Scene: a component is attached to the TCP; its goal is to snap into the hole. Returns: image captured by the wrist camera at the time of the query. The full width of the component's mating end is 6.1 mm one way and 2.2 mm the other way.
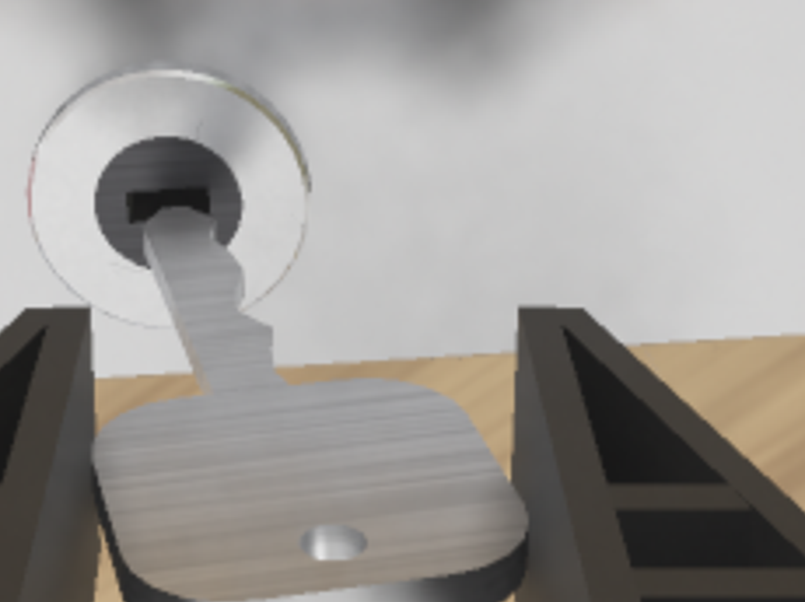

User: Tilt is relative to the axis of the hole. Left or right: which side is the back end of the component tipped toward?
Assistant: Right

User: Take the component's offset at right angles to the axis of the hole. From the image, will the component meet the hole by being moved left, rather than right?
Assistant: Yes

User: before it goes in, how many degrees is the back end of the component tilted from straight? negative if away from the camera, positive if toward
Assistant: +3°

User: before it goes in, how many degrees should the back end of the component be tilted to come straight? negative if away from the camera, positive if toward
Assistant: -3°
